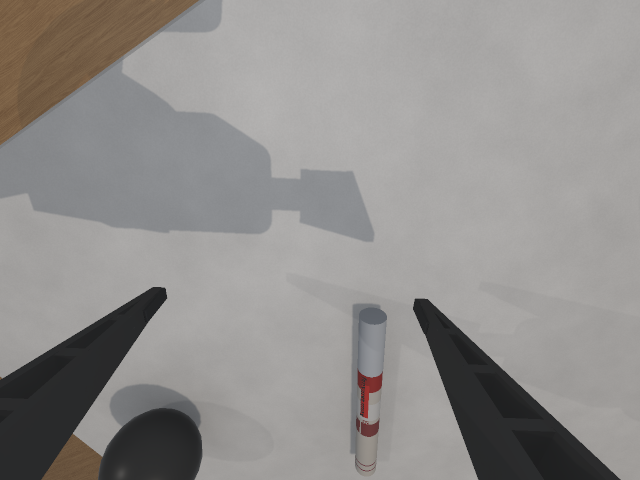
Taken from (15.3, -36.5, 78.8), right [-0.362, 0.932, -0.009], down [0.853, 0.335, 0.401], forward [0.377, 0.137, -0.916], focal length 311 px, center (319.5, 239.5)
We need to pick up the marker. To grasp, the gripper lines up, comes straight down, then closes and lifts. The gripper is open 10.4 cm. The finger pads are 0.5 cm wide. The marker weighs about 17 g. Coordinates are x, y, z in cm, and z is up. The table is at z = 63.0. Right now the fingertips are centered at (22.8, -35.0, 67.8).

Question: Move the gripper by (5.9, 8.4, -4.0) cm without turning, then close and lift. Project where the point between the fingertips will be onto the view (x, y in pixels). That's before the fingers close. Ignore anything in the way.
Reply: (389, 373)

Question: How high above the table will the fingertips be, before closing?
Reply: 0.7 cm

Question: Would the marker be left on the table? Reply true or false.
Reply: false
